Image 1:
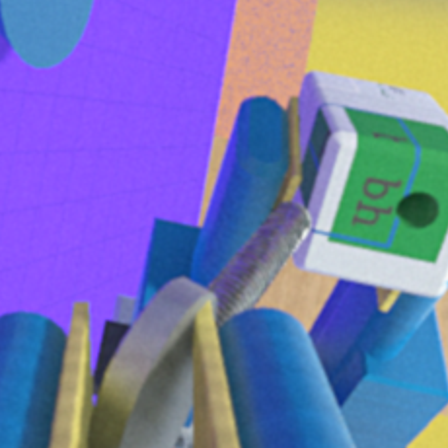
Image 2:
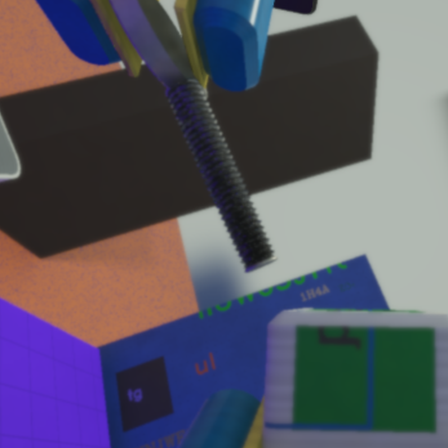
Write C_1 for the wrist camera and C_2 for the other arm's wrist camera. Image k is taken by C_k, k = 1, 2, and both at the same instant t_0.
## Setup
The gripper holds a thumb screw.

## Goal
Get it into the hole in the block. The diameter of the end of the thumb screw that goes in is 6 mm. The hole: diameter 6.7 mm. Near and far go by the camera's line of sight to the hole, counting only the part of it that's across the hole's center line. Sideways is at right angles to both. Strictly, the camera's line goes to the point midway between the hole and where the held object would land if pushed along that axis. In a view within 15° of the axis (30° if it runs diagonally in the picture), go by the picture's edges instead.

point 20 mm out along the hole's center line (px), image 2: (386, 192)

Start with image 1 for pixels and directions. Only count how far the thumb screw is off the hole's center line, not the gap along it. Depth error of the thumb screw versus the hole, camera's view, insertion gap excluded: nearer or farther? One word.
nearer
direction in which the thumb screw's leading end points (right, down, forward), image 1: [0.53, -0.28, 0.80]
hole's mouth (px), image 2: (385, 310)
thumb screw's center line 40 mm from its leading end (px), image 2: (165, 51)
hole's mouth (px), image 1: (417, 210)
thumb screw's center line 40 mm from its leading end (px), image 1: (159, 387)
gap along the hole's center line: 6.9 mm
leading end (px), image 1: (293, 217)
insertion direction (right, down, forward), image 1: [0.10, -0.32, 0.94]

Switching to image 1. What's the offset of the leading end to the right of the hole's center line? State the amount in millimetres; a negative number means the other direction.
-17.9

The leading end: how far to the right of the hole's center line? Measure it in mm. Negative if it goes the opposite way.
-17.9
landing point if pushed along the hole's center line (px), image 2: (259, 309)

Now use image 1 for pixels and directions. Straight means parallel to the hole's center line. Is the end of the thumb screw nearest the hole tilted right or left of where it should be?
right

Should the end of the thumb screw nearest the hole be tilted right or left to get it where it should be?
left
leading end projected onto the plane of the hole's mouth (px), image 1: (288, 195)
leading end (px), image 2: (262, 266)
